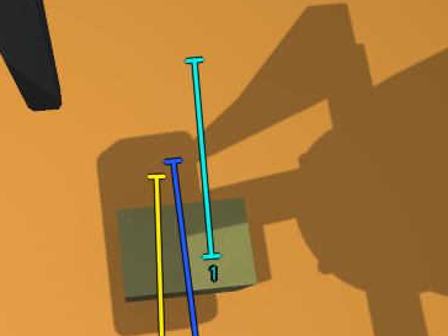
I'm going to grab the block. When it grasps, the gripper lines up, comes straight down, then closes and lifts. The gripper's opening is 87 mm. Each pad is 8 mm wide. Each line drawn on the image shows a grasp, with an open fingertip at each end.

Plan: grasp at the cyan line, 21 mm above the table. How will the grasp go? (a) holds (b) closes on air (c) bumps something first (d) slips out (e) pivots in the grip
c
